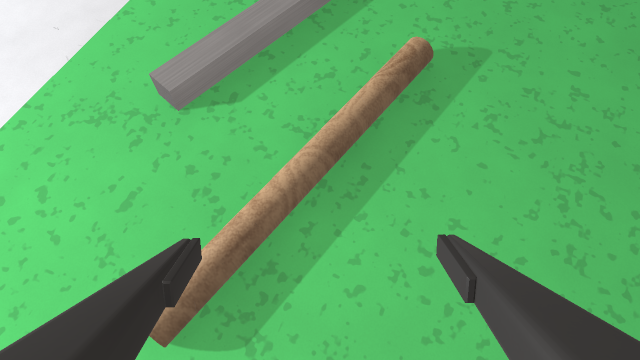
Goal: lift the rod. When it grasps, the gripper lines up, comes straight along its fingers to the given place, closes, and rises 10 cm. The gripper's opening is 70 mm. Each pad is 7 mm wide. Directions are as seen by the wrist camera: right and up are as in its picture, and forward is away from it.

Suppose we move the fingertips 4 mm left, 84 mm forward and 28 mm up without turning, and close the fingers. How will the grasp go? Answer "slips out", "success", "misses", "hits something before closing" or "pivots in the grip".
slips out

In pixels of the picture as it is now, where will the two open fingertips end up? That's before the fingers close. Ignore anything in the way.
(239, 164) and (381, 162)

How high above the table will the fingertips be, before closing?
13 mm

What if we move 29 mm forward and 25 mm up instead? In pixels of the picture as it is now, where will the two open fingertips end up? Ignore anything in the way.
(223, 167) and (414, 164)

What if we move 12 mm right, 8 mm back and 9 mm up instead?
(235, 220) and (485, 216)

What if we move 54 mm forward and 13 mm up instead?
(236, 196) and (402, 194)

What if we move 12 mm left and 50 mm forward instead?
(206, 229) and (375, 226)

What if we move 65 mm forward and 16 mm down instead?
(241, 261) and (397, 258)

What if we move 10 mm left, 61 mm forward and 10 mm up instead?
(217, 202) and (377, 200)

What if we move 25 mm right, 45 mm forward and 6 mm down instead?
(294, 245) and (467, 242)
